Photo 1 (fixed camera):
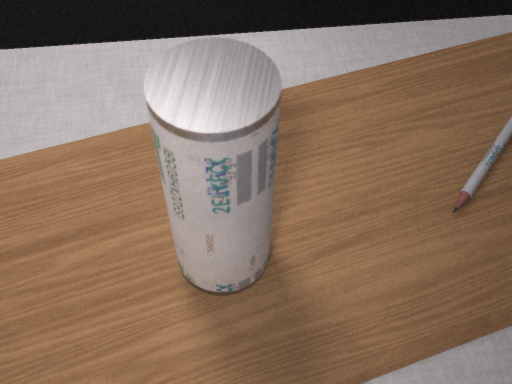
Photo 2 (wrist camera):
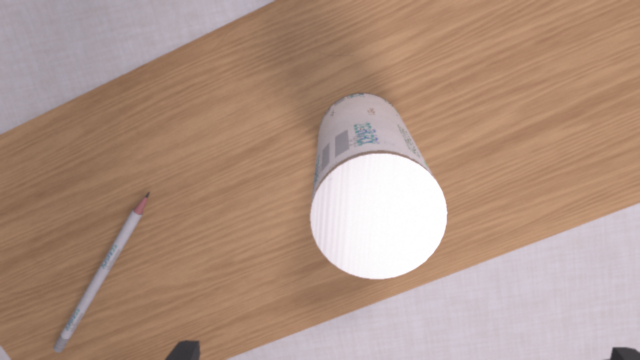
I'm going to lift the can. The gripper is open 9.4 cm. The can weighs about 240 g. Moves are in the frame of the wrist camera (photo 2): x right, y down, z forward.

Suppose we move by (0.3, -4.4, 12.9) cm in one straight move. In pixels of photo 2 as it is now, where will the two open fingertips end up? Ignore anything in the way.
(267, 167) and (468, 169)

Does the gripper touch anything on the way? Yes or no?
No

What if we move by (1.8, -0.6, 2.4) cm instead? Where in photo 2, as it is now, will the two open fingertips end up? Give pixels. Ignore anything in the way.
(285, 298) and (630, 303)

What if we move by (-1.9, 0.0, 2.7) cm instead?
(152, 317) and (489, 322)

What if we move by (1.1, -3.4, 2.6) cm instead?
(261, 194) and (602, 198)

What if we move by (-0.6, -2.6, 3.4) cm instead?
(203, 224) and (525, 228)
